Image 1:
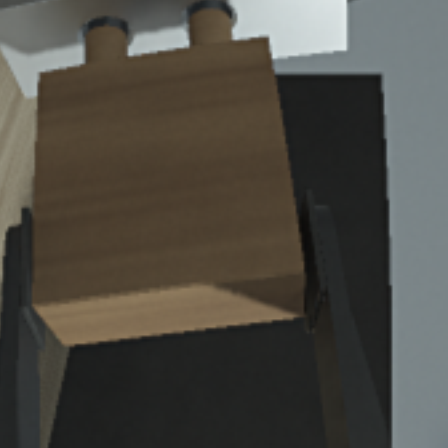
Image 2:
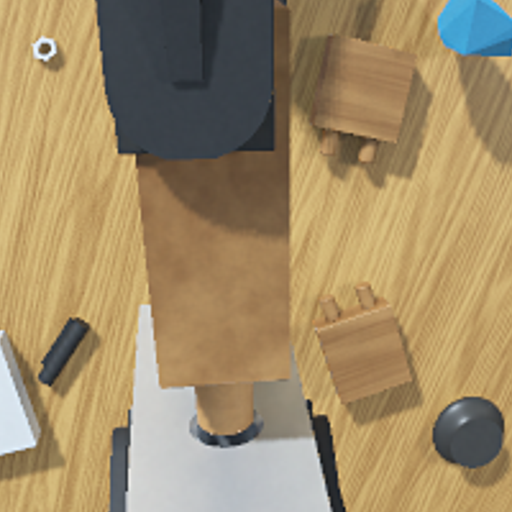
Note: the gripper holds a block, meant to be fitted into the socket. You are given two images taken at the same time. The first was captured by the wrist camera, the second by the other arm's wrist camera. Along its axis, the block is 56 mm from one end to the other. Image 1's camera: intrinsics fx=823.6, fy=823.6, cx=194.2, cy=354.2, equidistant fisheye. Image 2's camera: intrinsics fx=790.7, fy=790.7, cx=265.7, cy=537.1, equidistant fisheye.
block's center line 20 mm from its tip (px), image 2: [215, 260]
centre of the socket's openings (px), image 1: [156, 27]
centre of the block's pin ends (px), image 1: [156, 29]
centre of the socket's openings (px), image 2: [222, 387]
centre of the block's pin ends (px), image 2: [222, 384]
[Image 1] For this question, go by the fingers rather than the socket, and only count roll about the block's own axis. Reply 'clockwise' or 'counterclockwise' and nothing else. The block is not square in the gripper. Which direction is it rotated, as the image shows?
counterclockwise
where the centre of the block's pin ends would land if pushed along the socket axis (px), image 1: [156, 27]
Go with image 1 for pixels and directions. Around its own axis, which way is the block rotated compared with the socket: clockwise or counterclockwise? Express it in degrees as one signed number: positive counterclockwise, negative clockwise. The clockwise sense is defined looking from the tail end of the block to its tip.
0.0
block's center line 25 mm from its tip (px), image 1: [163, 139]
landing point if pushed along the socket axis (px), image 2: [222, 387]
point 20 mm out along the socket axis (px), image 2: [215, 264]
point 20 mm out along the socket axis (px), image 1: [162, 112]
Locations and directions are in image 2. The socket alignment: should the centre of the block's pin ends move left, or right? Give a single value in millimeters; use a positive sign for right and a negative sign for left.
0
